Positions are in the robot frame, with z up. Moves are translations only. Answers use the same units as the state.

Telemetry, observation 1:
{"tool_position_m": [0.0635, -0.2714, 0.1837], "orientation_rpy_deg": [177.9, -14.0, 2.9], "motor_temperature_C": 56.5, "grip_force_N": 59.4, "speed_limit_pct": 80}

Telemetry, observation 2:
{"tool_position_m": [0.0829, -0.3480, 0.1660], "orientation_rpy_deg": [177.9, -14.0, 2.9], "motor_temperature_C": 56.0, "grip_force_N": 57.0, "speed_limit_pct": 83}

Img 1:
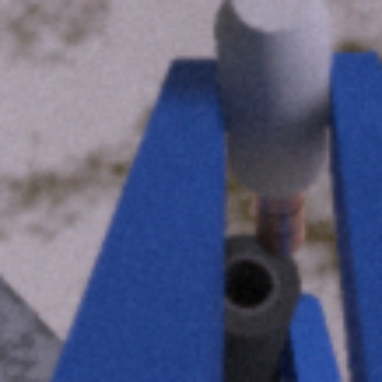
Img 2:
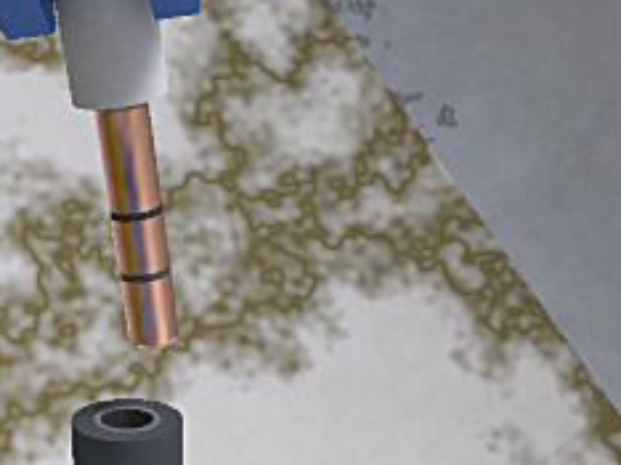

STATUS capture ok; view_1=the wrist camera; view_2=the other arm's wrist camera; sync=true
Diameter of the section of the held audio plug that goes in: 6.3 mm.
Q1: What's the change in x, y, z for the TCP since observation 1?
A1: [0.0194, -0.0766, -0.0177]

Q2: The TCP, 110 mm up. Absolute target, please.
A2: [0.0829, -0.3480, 0.2760]
